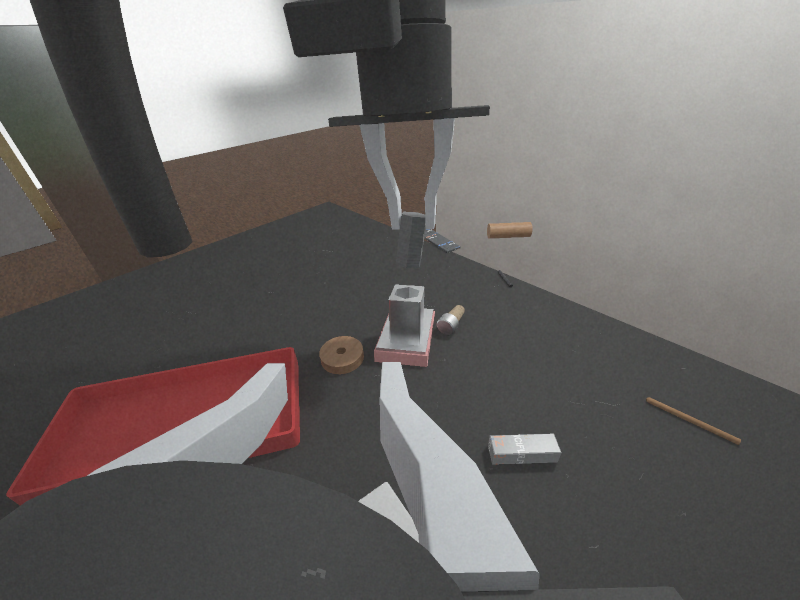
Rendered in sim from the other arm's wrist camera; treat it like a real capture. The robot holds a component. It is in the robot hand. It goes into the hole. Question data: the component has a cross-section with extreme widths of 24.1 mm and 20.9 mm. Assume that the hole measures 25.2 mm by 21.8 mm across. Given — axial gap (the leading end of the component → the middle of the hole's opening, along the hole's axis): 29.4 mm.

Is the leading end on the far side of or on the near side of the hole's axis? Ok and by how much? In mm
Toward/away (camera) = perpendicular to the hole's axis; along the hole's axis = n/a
0.9 mm to the near side
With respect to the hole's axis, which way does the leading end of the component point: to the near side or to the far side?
Near side
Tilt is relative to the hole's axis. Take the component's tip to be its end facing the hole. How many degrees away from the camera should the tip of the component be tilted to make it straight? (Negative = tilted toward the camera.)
4.3°
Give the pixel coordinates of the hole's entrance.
(407,292)
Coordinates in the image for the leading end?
(408,263)
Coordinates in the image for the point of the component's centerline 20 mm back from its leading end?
(411,242)
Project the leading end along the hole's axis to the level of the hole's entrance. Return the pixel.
(408,293)
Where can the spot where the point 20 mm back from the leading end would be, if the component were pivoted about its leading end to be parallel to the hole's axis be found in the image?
(408,242)
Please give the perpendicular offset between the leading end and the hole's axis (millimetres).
1.4
